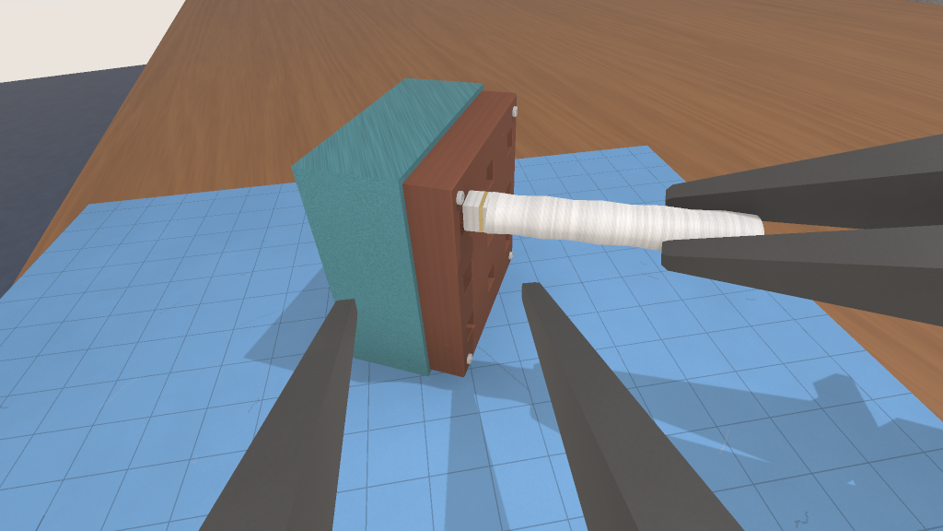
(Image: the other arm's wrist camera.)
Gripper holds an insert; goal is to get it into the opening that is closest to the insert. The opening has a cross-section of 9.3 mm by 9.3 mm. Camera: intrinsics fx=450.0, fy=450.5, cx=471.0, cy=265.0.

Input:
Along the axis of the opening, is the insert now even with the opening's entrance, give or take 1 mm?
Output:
yes

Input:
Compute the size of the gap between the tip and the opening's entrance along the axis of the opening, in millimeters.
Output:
0.6 mm

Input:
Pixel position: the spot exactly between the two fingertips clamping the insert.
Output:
(663, 226)

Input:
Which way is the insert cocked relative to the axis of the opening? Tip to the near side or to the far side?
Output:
near side

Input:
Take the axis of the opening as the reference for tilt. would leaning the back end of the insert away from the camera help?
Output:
no

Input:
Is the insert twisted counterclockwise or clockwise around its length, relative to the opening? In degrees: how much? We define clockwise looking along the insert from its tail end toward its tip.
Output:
0°

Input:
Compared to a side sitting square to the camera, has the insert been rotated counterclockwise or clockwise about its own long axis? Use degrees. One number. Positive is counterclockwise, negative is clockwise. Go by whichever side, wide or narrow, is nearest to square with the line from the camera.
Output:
34

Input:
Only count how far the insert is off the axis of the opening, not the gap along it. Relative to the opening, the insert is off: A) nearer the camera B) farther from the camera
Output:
A

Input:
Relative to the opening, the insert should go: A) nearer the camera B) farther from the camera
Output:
B

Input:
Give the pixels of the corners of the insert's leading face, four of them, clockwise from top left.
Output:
(469, 191), (470, 214), (463, 229), (462, 205)

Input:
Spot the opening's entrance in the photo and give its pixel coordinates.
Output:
(465, 218)

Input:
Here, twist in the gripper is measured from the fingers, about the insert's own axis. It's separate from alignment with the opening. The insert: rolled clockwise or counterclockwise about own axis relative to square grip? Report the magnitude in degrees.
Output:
clockwise, 17°

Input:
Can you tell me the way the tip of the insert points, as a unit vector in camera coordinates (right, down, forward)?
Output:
[-0.97, -0.11, 0.20]

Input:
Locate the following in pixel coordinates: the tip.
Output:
(466, 210)

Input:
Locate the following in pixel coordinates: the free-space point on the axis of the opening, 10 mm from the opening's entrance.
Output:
(495, 222)

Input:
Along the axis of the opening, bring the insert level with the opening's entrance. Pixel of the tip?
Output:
(464, 210)

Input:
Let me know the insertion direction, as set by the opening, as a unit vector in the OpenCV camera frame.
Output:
[-0.95, -0.17, 0.25]

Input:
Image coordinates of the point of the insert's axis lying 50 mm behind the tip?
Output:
(633, 225)

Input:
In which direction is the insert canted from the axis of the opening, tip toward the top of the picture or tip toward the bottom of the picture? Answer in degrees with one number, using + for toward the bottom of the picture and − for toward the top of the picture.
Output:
3

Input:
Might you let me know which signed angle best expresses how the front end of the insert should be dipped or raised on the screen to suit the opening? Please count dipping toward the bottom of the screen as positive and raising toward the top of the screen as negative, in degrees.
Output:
-3°
